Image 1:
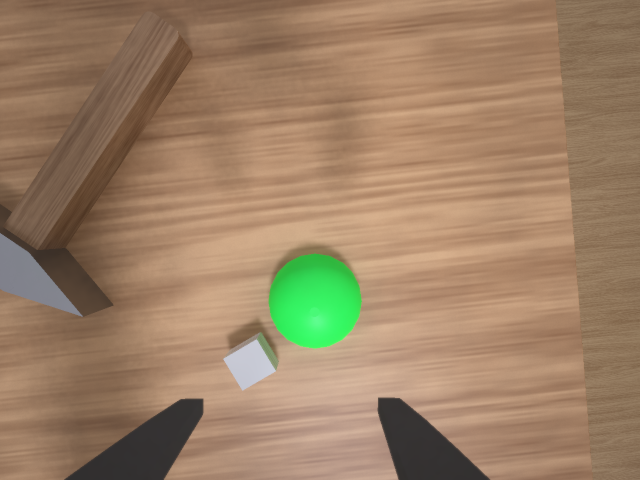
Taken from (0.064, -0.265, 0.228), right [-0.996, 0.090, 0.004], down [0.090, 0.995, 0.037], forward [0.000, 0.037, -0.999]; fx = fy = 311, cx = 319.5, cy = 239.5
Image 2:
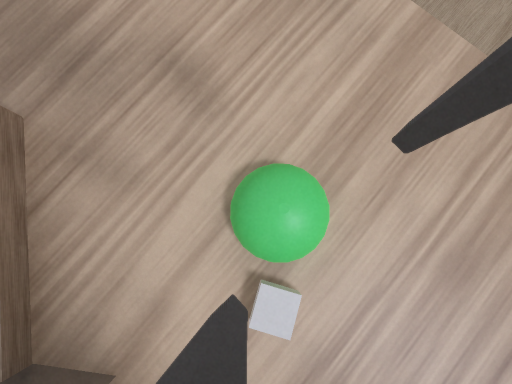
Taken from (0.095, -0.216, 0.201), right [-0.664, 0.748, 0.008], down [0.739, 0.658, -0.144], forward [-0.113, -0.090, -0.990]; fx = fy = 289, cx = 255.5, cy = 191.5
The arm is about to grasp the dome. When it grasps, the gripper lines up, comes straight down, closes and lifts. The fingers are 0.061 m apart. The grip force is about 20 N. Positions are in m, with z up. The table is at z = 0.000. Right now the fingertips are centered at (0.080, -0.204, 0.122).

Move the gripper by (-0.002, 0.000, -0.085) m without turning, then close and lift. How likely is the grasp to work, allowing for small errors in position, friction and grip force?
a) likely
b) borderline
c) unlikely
c

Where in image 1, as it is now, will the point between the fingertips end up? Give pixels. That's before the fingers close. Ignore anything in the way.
(305, 327)

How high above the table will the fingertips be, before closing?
0.037 m
